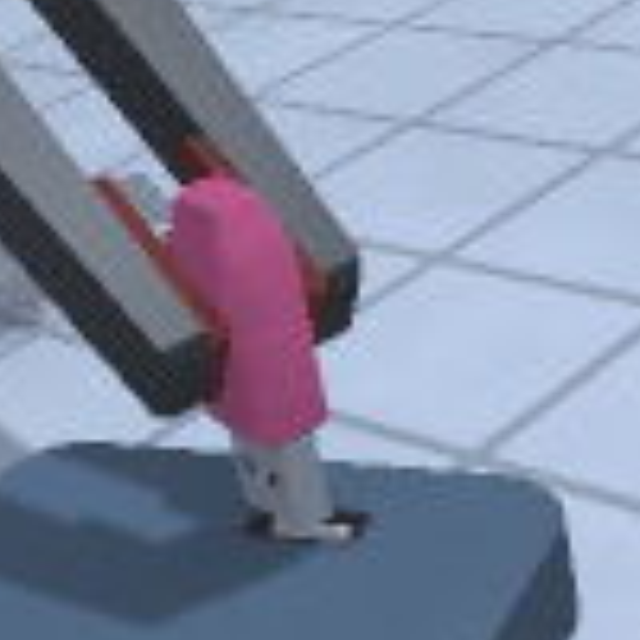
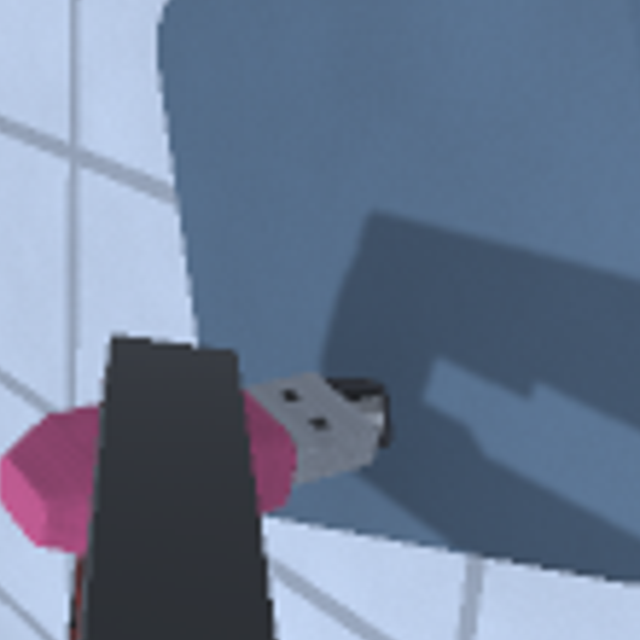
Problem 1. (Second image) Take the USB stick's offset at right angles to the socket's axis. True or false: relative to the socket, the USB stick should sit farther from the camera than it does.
True
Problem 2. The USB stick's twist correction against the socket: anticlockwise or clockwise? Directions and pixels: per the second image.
The twist correction is anticlockwise.
